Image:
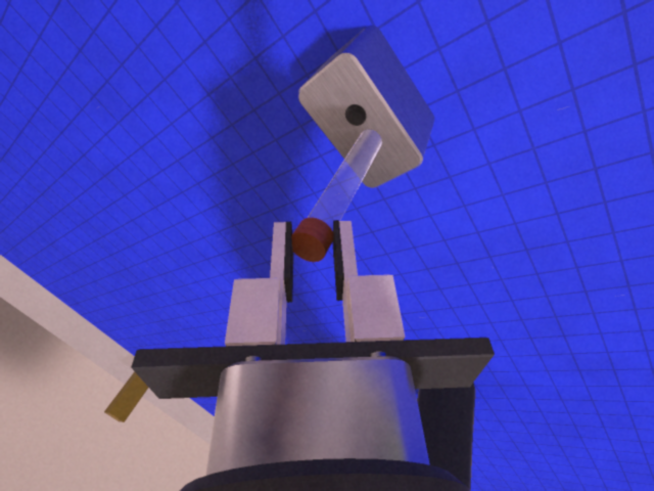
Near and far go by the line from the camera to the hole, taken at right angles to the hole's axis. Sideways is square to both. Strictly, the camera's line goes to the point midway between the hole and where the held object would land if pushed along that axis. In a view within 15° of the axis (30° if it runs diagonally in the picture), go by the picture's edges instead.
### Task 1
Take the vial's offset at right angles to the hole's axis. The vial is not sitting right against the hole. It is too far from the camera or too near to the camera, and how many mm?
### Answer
Too near to the camera, by 10.3 mm.
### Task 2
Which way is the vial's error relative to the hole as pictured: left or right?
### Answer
Right
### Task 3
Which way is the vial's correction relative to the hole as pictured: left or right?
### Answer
Left
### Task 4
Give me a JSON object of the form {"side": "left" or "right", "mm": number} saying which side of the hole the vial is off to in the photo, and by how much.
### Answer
{"side": "right", "mm": 14.4}
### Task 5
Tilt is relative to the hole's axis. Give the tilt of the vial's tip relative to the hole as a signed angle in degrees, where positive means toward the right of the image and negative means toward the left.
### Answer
+2°
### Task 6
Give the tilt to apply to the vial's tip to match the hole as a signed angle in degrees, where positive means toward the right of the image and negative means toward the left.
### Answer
-2°
